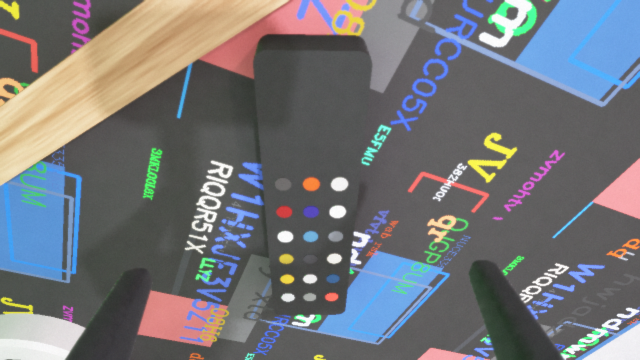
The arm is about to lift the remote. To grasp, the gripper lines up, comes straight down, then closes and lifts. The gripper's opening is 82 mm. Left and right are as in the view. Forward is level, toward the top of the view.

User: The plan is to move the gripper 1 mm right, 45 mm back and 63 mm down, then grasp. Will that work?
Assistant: No

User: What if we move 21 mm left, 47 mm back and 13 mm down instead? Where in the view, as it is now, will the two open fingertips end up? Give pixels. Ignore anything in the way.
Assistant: (137, 332) and (369, 326)

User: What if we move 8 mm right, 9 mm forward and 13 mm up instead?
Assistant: (156, 298) and (535, 289)

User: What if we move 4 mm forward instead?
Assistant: (145, 264) and (474, 257)

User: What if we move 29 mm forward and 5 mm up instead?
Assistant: (102, 204) and (513, 196)
